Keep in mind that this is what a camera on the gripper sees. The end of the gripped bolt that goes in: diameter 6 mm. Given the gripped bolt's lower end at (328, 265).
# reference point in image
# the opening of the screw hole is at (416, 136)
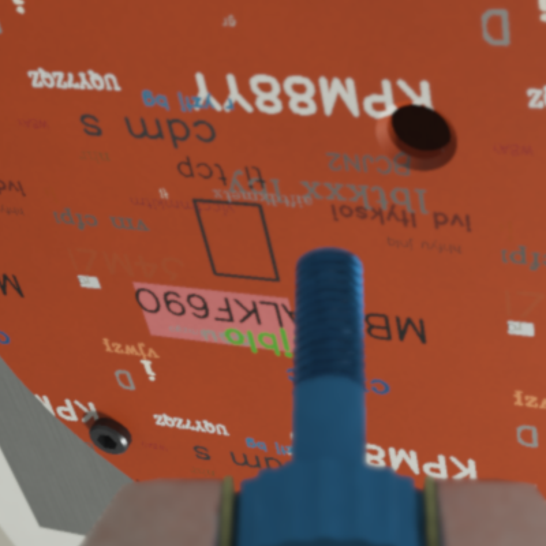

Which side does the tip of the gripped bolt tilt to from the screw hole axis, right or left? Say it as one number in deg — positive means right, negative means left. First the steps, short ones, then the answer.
Tip at (328, 265)
20 mm back along its center line: (329, 478)
If it were straight, that would be at (244, 437)
The difference has a component of 95.1 px right
At about 13.24 px/mm, that's 95.1 / 13.24 = 7.2 mm
Its rear end leans asin(7.2 / 20) = 21° that way, so its tip points left
Answer: -21

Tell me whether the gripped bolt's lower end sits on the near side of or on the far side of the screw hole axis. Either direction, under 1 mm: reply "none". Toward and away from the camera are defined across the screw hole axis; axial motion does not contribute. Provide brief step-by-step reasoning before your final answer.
Tip at (328, 265), screw hole at (416, 136)
Gap along the axis ≈ 27.2 mm
Pushed straight in, it lands at (411, 97)
Its miss has a component of 34.0 px to the near side
Scale that way ≈ 7.64 px/mm
Offset = 34.0 / 7.64 = 4.5 mm
Answer: Near side

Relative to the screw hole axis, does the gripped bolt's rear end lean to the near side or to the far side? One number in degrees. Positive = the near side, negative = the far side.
-7

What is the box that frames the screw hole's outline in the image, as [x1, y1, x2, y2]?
[384, 108, 448, 163]

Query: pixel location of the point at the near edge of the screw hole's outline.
(428, 112)

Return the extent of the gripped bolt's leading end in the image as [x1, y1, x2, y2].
[296, 245, 362, 284]

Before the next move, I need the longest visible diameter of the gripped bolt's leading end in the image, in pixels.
66

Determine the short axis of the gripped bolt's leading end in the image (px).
38

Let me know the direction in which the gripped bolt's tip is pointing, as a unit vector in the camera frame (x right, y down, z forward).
[0.00, -0.80, 0.59]

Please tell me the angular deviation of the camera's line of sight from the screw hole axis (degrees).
38

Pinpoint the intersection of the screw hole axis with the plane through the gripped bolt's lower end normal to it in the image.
(336, 307)
